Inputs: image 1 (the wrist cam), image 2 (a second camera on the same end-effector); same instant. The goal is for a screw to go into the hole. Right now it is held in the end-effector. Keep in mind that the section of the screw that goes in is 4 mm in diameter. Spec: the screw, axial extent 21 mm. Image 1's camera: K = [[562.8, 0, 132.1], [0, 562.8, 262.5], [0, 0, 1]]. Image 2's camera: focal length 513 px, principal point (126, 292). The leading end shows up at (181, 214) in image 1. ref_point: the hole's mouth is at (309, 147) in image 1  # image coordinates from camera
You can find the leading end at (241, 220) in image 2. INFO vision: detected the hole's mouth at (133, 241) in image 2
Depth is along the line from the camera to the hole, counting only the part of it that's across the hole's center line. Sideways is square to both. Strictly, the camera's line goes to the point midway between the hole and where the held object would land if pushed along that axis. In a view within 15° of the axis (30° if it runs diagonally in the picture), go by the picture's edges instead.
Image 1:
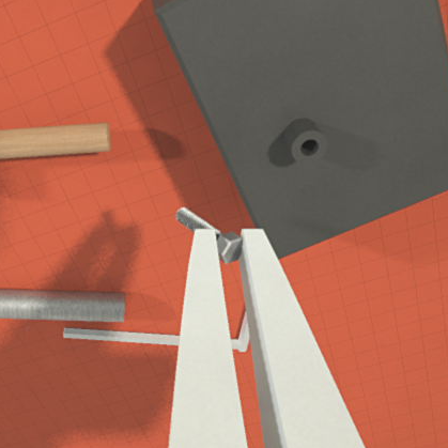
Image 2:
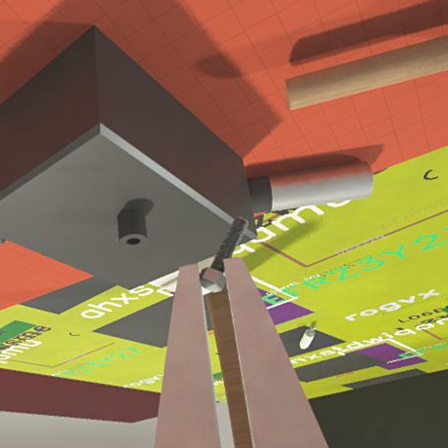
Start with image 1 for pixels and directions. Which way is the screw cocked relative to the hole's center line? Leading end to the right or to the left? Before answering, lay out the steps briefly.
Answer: Leading end at (181, 214)
20 mm back along its center line: (232, 250)
If it were straight, that would be at (187, 256)
The difference has a component of 42.2 px to the right
At about 4.37 px/mm, that's 42.2 / 4.37 = 9.7 mm
Its rear end leans asin(9.7 / 20) = 29° that way, so its leading end points to the left
Final answer: Left

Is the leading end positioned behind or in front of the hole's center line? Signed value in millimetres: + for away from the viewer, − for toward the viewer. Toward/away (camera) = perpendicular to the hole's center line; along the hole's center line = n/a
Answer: 0.1

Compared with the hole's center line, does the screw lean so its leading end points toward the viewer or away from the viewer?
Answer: Toward
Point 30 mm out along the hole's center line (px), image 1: (346, 203)
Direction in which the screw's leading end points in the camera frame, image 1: [-0.54, -0.48, 0.69]
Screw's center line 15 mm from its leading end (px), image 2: (217, 267)
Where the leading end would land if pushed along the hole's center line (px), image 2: (237, 196)
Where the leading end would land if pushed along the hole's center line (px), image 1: (179, 199)
